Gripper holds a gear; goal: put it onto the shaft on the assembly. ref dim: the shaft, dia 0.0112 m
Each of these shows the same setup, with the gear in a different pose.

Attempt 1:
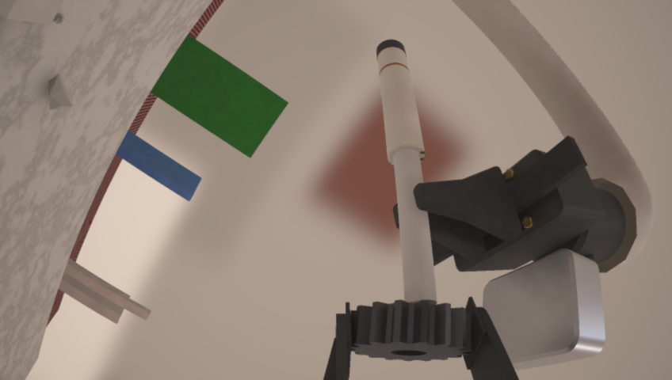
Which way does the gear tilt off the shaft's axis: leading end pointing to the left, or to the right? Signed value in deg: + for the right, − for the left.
6

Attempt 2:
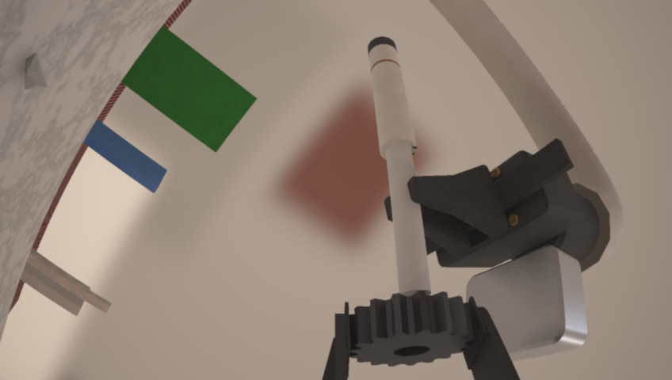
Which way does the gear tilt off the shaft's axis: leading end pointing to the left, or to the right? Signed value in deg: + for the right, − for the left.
-1

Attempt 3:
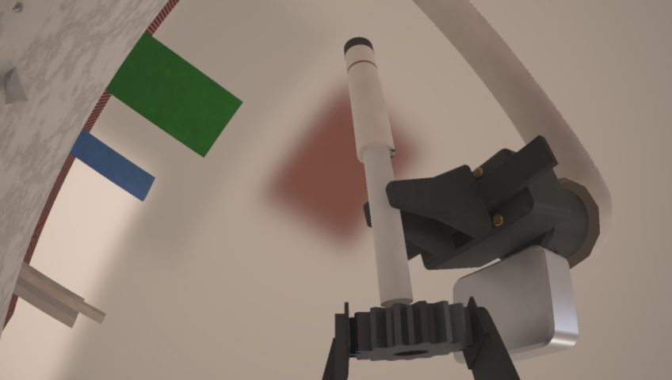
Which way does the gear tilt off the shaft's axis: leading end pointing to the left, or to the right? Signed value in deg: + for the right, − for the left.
3
